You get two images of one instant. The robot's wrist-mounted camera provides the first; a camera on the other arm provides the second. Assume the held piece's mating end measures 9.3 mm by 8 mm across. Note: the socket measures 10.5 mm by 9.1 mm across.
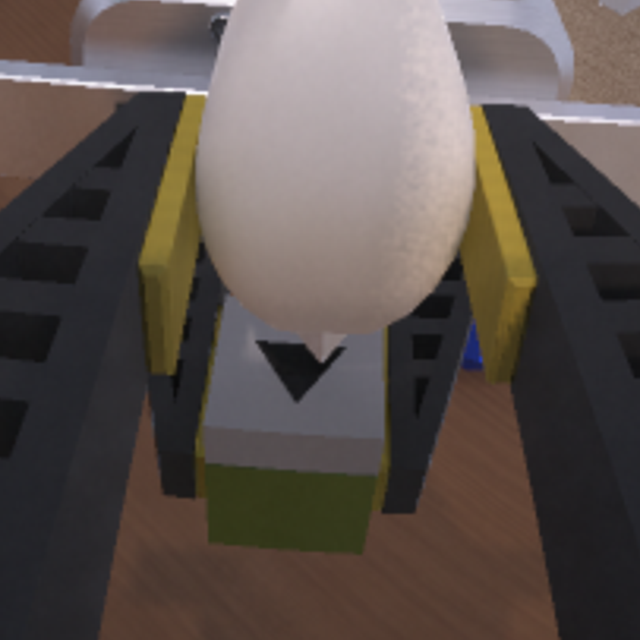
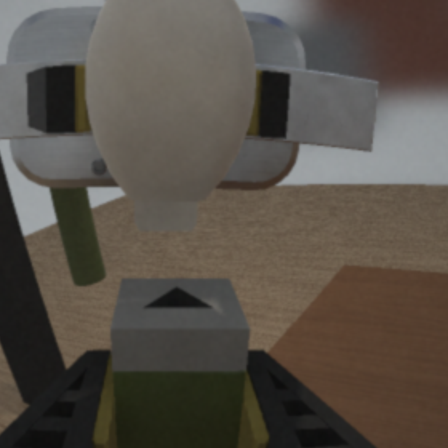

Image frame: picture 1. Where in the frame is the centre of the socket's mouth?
[299, 363]
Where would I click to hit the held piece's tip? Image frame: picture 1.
[321, 332]
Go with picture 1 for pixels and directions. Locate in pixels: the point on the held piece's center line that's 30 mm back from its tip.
[338, 57]
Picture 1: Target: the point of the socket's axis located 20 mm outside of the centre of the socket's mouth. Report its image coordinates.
[309, 223]
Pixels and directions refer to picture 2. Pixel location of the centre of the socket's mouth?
[177, 300]
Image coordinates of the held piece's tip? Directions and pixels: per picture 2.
[164, 226]
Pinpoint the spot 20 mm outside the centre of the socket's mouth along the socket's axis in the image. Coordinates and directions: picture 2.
[179, 167]
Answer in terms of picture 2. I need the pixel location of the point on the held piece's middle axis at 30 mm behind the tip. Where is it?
[169, 30]
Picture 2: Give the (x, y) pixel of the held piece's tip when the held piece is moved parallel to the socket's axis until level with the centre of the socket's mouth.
[164, 288]
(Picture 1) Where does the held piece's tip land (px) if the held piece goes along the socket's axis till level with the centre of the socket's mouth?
[315, 398]
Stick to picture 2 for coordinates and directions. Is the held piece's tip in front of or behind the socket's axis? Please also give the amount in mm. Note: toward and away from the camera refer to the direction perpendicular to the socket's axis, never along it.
Behind, 5 mm
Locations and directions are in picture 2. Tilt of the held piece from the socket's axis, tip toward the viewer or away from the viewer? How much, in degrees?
Away, 3 deg
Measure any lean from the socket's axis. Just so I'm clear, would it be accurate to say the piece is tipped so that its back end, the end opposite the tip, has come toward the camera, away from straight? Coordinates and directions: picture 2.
Yes
